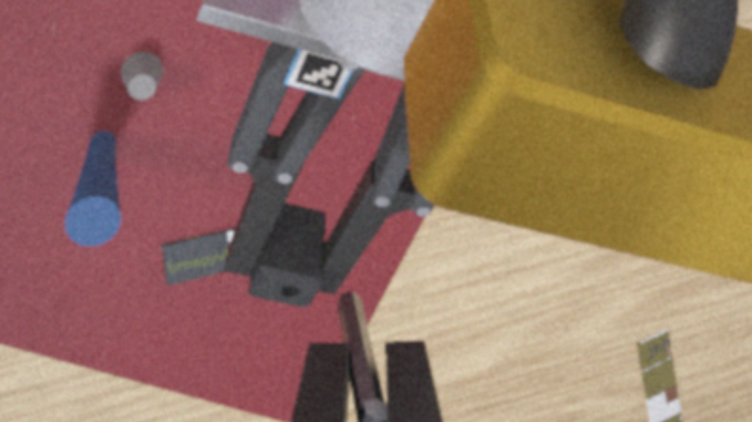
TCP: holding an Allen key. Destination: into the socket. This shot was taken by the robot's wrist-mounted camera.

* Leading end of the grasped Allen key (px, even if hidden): (348, 301)
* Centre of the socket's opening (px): (290, 292)
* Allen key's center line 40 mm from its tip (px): (369, 402)
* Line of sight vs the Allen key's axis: 31 degrees
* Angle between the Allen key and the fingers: 10 degrees
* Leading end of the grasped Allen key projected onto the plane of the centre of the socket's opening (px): (350, 181)
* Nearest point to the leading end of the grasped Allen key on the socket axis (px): (280, 411)
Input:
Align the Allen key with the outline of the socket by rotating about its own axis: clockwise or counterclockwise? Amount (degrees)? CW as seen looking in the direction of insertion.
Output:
Hard to tell from this view: somewhere between 11 degrees clockwise and 25 degrees counterclockwise. A closer look or another angle would help.
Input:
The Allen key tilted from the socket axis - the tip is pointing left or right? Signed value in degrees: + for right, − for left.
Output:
-6
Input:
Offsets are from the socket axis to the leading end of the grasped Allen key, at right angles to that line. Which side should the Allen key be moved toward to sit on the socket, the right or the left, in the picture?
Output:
left
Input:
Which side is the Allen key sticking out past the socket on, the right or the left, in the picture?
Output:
right
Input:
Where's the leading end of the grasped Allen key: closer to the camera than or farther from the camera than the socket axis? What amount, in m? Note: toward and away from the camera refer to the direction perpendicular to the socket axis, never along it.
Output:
Closer, 0.0609 m
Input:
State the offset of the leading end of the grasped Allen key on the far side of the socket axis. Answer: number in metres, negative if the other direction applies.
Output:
-0.0609
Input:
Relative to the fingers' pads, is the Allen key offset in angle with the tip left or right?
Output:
Left
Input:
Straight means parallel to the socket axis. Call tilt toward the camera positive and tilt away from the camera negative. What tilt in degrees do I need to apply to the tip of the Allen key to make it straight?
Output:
+28°
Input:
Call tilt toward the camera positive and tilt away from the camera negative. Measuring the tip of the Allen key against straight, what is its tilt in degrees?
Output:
-28°
